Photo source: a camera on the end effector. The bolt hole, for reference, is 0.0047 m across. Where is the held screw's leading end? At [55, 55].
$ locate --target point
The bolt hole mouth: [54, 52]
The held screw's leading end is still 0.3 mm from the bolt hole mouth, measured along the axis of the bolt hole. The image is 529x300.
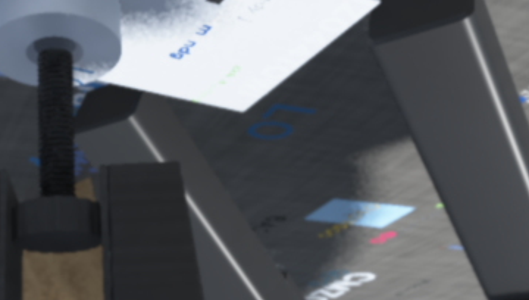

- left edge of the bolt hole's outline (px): [33, 52]
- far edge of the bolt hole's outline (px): [54, 64]
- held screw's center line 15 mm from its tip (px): [57, 184]
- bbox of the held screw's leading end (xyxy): [37, 46, 73, 63]
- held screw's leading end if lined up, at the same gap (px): [54, 55]
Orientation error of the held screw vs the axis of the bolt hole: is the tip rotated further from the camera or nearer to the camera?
nearer
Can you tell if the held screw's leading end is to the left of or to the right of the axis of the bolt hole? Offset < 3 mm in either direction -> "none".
none
